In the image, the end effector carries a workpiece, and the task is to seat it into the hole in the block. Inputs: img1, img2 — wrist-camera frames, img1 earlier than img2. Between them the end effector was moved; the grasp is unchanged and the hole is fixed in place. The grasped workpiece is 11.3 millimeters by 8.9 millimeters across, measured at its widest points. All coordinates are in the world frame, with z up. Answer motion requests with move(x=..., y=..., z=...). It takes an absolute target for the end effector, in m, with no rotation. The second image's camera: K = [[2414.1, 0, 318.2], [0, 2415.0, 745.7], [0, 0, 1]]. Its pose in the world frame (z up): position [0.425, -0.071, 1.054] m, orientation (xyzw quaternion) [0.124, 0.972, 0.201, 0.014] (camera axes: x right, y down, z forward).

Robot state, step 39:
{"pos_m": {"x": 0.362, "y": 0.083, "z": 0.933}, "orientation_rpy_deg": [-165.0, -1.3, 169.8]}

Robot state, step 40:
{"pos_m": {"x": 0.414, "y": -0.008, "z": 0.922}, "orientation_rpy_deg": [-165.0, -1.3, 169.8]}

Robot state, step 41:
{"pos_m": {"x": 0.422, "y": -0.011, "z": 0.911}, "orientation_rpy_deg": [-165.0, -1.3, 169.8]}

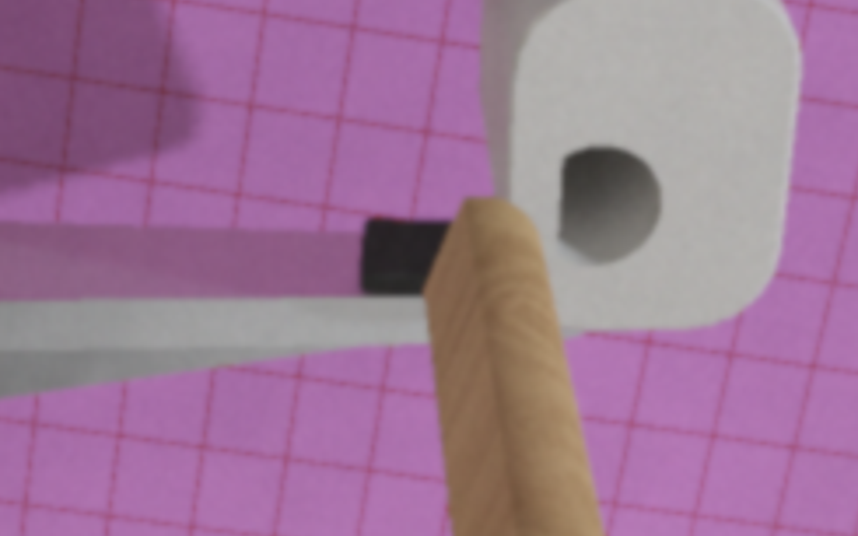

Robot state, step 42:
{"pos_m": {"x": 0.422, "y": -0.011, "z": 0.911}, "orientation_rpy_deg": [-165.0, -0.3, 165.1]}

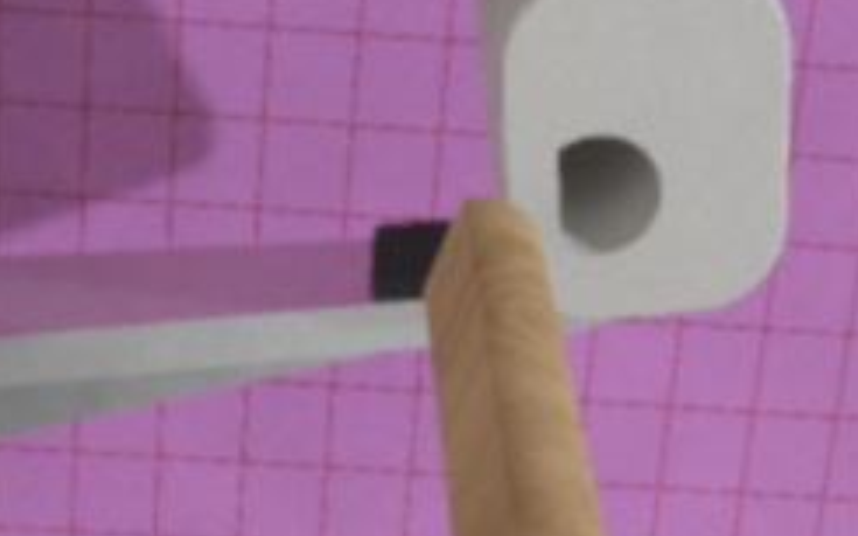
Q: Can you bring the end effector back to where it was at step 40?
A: move(x=0.414, y=-0.008, z=0.922)
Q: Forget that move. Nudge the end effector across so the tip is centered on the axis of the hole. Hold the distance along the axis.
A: move(x=0.411, y=-0.009, z=0.911)
